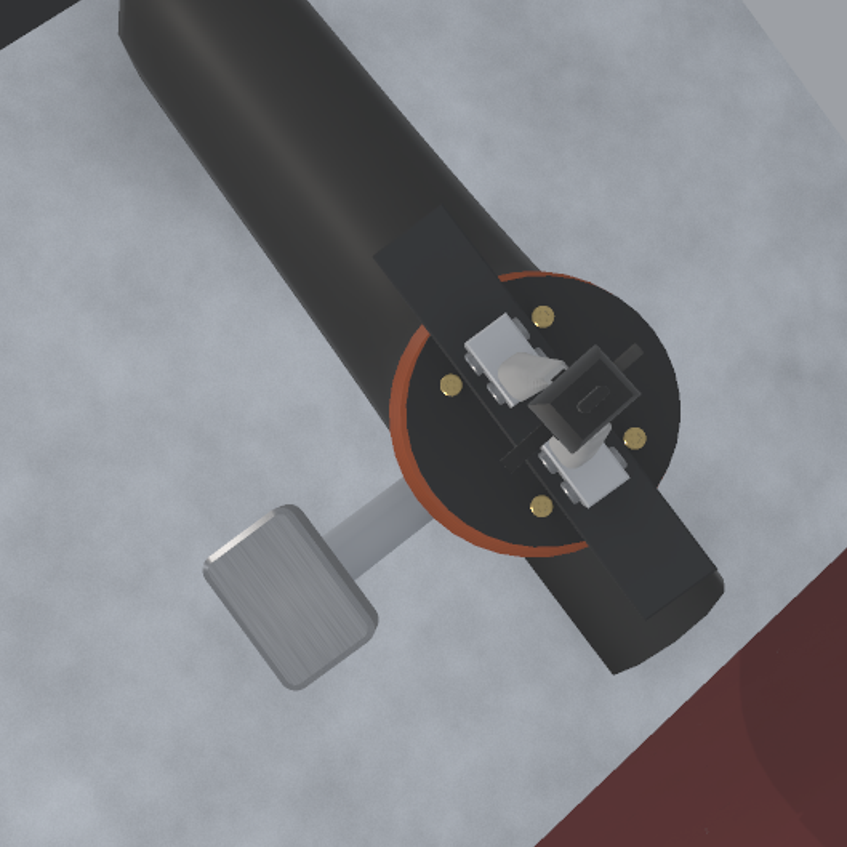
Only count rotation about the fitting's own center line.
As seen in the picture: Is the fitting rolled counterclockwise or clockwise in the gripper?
counterclockwise
